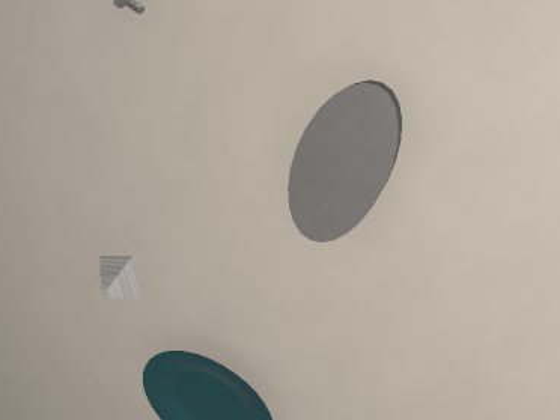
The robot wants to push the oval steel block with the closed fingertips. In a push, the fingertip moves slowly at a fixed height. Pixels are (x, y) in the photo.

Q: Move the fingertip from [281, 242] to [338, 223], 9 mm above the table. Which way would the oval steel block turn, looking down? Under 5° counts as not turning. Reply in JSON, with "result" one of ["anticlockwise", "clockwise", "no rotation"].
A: {"result": "anticlockwise"}
